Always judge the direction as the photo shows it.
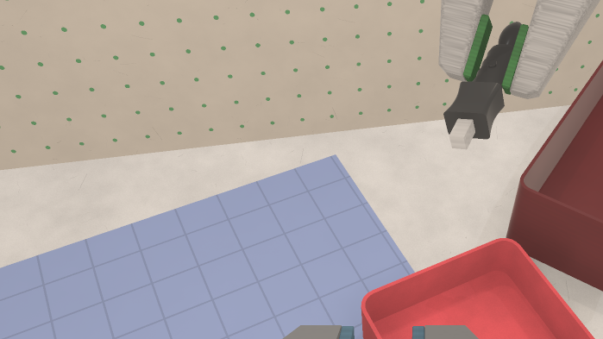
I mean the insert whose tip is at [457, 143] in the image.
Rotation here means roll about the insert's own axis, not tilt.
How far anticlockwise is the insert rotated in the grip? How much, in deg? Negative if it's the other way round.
+16

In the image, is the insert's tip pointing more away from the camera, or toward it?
toward
